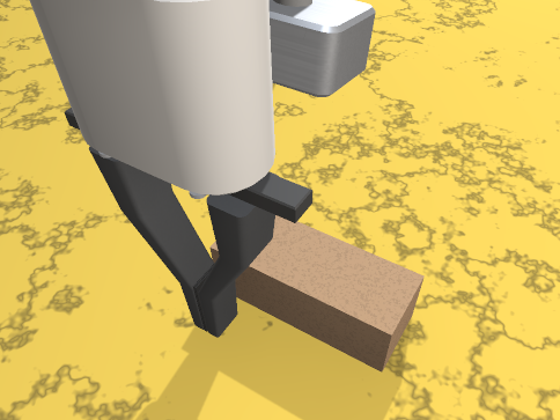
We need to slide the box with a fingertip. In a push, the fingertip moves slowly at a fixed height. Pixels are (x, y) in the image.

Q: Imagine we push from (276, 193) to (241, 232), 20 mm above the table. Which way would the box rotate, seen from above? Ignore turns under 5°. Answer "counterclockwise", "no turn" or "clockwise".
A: counterclockwise
